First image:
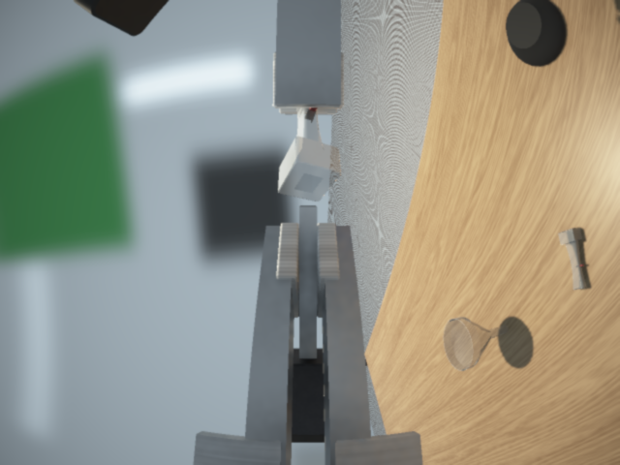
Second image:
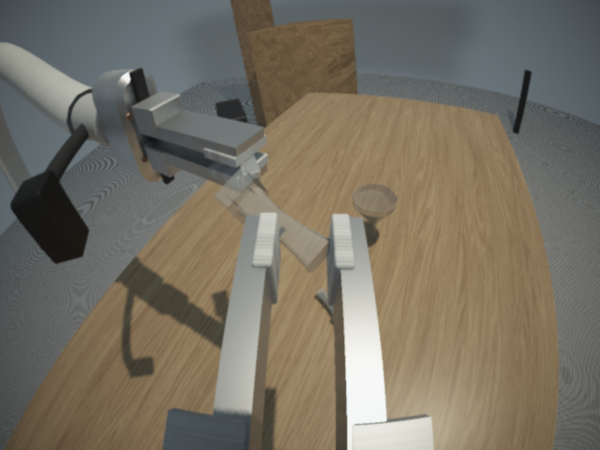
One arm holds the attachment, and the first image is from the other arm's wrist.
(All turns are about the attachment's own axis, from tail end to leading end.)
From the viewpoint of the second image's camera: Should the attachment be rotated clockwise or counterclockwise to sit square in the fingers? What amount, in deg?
24° clockwise
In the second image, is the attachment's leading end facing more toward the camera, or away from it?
away
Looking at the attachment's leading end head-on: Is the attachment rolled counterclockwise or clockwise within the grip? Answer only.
clockwise
